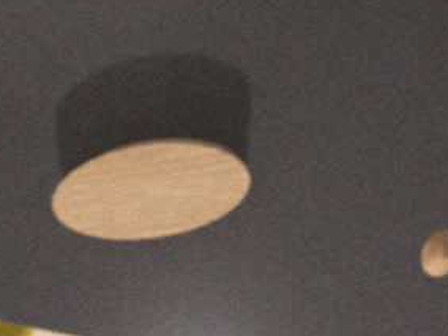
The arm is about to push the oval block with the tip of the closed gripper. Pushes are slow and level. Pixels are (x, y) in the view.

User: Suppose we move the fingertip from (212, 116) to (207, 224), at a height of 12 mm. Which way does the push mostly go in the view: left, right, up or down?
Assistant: down

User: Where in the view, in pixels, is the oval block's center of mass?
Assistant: (149, 187)

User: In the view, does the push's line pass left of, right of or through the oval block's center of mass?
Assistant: Right of it

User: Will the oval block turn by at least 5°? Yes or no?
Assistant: Yes
